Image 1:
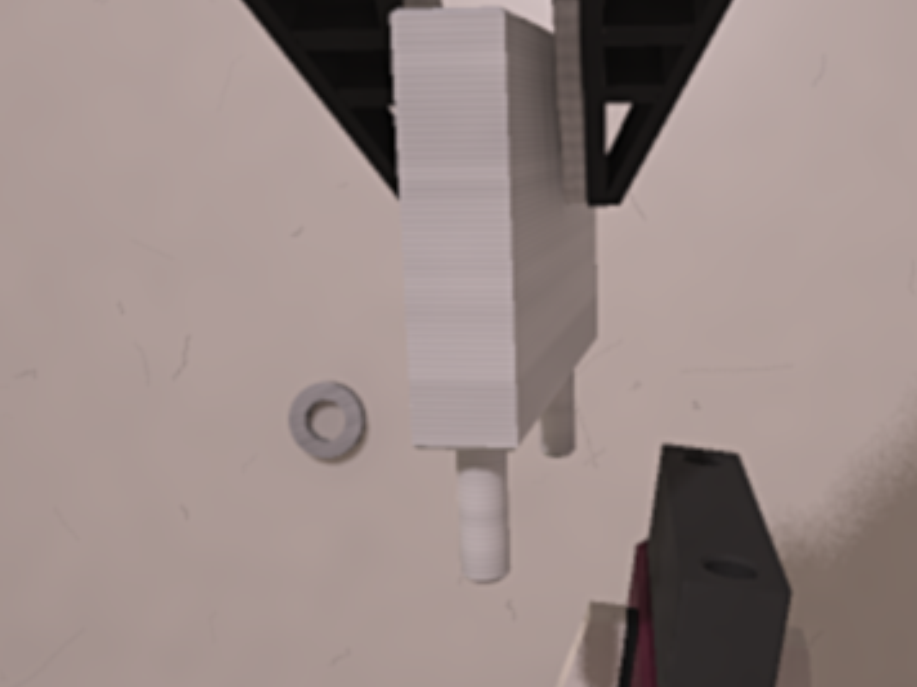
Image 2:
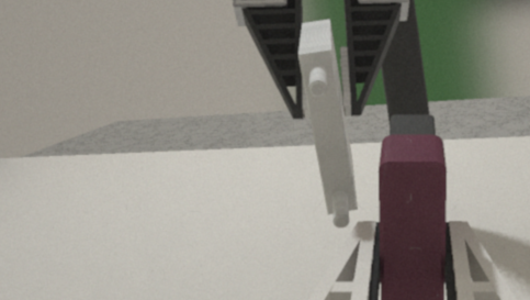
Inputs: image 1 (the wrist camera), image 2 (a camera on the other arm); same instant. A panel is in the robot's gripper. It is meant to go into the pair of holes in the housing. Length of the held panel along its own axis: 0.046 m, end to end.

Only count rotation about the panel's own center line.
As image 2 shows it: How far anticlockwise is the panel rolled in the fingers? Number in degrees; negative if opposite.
6
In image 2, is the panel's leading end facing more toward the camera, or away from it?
toward
